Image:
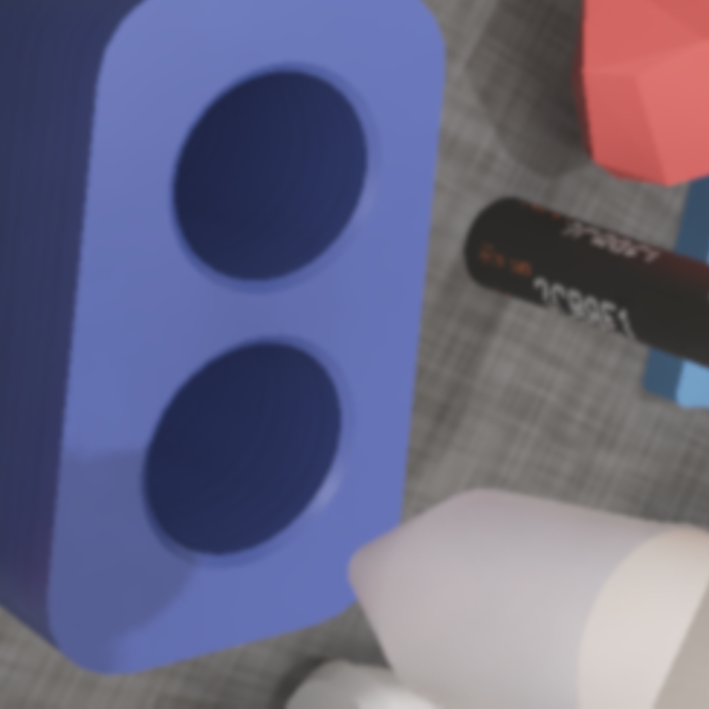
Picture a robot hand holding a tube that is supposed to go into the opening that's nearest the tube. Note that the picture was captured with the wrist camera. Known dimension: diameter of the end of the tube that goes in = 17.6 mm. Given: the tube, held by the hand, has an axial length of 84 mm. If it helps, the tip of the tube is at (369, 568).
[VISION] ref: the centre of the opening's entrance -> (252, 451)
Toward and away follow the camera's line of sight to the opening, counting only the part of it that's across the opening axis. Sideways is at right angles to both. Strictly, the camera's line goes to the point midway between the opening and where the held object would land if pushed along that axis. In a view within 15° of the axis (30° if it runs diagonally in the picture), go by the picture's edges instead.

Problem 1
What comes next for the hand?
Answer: Tilt the tube's tail end 8° down in the image and 7° away from the camera, pivoting on its leading end. Shift the tube 4 mm up in the image and 3 mm away from the camera. Then push it straight in.

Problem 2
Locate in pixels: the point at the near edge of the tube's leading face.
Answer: (351, 558)

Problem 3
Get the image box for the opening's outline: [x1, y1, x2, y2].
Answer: [151, 345, 346, 558]

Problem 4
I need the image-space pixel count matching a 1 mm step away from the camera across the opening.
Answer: 8.1

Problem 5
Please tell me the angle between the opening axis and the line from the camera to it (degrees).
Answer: 36

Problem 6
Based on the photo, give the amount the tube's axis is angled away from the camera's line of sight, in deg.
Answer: 34

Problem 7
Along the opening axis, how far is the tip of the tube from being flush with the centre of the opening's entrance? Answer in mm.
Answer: 28 mm

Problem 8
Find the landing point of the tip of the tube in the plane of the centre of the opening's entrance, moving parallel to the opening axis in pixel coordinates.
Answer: (211, 477)

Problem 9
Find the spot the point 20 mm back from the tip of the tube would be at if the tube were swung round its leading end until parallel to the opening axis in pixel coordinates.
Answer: (504, 644)
